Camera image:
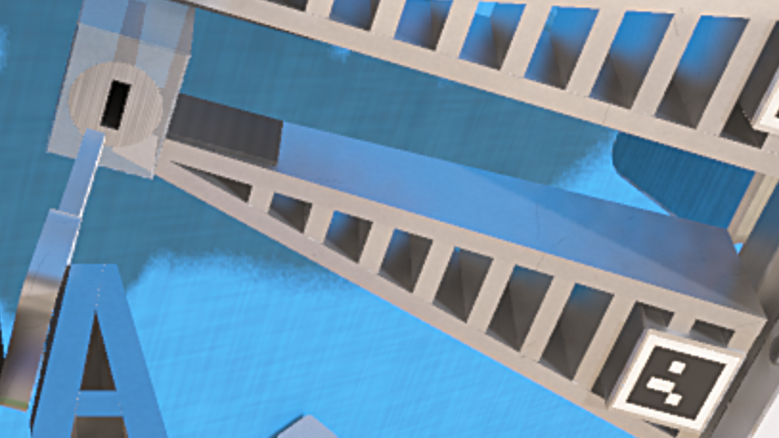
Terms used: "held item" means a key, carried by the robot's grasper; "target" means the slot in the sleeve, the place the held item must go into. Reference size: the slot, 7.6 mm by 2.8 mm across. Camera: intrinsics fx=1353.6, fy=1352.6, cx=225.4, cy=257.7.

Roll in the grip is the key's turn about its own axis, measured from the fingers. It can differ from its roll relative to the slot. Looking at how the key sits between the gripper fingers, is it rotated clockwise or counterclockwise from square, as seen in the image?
Clockwise

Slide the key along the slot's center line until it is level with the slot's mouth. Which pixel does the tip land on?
[100, 110]

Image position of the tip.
[93, 143]

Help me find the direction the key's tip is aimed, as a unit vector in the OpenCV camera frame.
[0.07, -0.54, 0.84]

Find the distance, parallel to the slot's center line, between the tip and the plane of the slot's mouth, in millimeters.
10.1 mm

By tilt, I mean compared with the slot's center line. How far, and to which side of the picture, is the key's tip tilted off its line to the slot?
3° to the right

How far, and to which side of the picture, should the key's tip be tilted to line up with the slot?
3° to the left

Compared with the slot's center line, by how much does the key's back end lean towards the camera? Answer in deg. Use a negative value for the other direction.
-1

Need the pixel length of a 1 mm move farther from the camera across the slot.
6.4

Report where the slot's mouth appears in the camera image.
[115, 105]

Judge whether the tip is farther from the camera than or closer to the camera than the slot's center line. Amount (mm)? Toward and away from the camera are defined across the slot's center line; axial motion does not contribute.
farther, 1.3 mm

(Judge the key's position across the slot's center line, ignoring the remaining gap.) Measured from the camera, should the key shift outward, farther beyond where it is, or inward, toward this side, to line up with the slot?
Inward

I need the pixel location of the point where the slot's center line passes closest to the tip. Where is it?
[108, 138]

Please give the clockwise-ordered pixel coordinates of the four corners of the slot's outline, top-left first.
[112, 78], [131, 84], [118, 130], [99, 125]

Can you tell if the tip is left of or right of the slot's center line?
left

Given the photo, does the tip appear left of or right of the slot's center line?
left

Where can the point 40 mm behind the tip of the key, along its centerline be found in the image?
[37, 314]
